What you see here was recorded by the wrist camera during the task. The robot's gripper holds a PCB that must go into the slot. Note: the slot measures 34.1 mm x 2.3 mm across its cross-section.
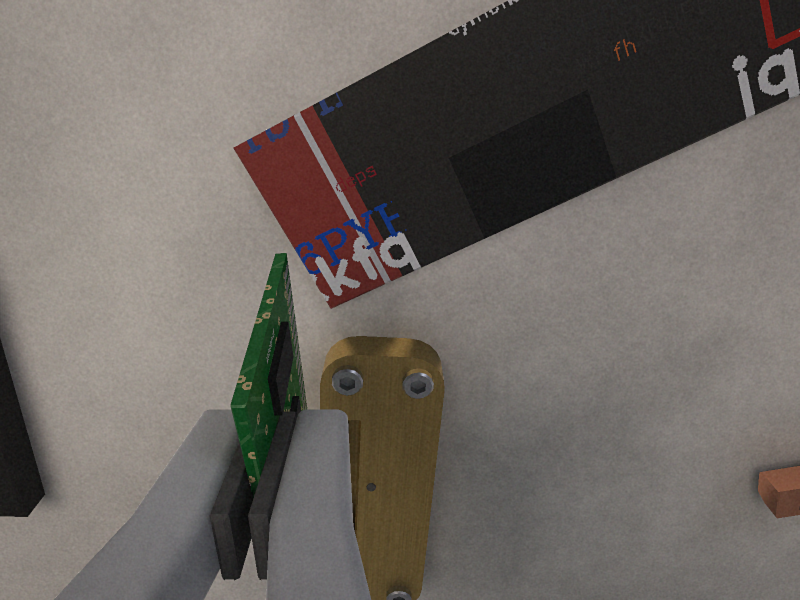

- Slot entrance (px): (351, 485)
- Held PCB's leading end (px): (293, 342)
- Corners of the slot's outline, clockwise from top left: (347, 422), (358, 422), (354, 542), (344, 541)
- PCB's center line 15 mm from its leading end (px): (280, 410)
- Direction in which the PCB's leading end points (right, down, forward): [-0.03, -0.58, 0.82]
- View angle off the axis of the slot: 44°
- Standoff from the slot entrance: 14.0 mm
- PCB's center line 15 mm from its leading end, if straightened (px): (275, 395)
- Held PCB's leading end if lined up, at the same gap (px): (345, 538)
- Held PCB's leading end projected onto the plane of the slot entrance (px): (306, 304)
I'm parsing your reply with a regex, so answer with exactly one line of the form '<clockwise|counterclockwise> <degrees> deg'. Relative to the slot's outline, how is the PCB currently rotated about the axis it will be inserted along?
counterclockwise 4 deg
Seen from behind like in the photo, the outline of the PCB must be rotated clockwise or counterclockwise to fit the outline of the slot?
clockwise
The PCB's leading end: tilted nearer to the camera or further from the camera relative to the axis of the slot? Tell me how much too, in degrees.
Nearer, 10°
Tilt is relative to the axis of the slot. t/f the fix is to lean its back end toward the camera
true
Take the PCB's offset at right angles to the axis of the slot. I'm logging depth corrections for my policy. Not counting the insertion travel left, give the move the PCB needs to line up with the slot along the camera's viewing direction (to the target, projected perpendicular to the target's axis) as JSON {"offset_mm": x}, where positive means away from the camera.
{"offset_mm": 41.6}
